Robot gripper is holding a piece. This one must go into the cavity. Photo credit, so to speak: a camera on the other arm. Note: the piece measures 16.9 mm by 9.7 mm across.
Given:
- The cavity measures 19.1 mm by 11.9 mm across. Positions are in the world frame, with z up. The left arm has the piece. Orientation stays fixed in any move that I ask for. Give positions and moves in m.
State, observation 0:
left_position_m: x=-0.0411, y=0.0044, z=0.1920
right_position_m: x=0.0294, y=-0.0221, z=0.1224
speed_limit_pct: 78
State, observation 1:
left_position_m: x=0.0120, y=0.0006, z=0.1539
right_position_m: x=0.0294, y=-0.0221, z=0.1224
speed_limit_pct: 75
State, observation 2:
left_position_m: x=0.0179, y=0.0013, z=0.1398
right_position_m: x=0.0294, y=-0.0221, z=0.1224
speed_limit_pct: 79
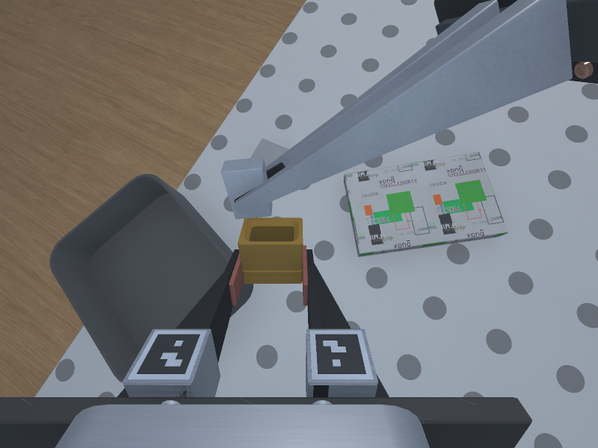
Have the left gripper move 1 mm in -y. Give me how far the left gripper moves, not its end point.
x=0.0000, y=-0.0010, z=0.0000
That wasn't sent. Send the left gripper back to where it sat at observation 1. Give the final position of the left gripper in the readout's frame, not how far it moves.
x=0.0120, y=0.0006, z=0.1539
